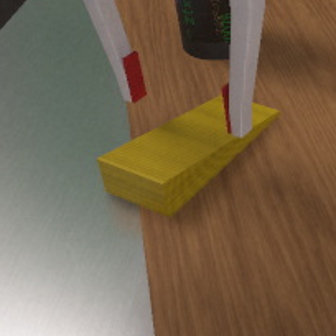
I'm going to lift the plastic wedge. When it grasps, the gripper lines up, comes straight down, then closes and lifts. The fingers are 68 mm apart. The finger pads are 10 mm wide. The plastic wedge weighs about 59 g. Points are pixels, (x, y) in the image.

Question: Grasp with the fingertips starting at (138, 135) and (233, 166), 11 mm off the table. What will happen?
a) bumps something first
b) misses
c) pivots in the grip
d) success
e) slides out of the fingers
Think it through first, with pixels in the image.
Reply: Way in: clear.
The fingers overlap it by 6 mm from their tips.
Width at the pads: 45 mm
Once gripped, the pads press on it head-on.
Weight: about 59 g
Center of mass: (183, 152), 2 mm horizontally from the middle of where it's gripped
The pads can hold that.
Answer: d
